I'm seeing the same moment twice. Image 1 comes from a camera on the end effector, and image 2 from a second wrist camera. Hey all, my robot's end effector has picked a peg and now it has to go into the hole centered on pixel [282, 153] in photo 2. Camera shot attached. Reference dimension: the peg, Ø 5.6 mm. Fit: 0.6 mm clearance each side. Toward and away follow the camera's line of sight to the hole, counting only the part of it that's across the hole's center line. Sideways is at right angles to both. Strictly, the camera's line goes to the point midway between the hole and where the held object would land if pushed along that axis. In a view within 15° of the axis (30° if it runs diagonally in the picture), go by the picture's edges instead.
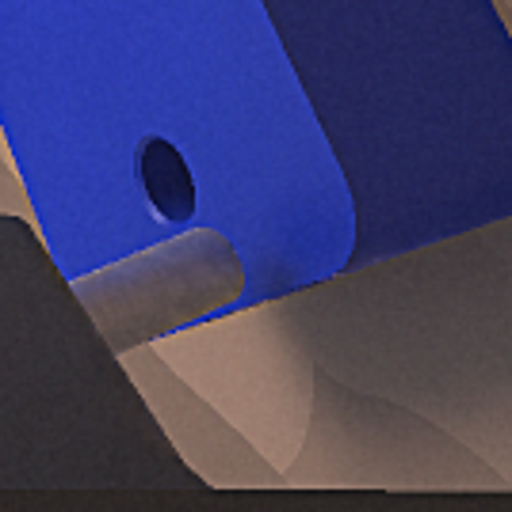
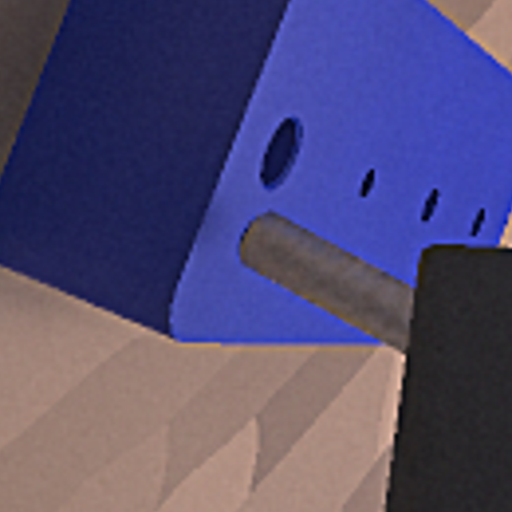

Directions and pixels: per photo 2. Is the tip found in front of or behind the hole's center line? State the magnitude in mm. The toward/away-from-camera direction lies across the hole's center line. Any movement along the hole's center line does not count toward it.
In front, 7 mm
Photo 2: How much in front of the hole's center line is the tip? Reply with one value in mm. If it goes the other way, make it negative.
7
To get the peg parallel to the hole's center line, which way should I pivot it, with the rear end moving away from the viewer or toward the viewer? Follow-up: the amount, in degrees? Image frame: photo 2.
Away, 5 degrees
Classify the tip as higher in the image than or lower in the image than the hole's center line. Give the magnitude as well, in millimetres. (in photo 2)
Lower, 8 mm
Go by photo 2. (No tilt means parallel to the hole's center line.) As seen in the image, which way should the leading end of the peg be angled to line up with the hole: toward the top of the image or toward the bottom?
bottom
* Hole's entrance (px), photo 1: (163, 182)
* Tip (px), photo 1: (219, 261)
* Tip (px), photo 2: (254, 235)
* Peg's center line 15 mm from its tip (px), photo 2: (388, 309)
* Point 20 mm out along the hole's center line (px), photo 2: (467, 227)
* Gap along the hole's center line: 4 mm
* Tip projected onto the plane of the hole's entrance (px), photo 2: (219, 221)
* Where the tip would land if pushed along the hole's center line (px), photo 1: (258, 249)
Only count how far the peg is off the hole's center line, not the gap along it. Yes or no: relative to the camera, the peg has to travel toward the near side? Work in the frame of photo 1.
No
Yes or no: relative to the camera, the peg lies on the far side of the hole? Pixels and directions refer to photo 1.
No
